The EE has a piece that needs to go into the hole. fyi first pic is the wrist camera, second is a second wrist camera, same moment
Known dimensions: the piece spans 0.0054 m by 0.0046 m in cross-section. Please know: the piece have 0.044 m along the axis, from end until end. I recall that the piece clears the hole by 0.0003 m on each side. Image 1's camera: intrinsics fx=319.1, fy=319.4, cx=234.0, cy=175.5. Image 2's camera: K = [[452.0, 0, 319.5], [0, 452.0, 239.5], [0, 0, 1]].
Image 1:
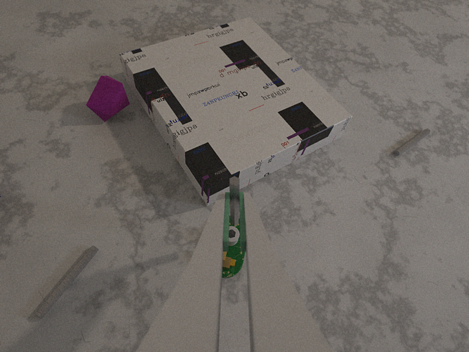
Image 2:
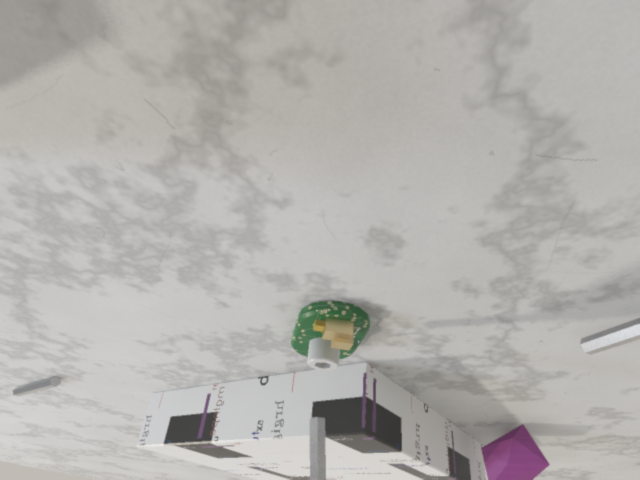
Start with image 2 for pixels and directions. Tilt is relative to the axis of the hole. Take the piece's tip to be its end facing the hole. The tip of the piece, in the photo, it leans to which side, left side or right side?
left
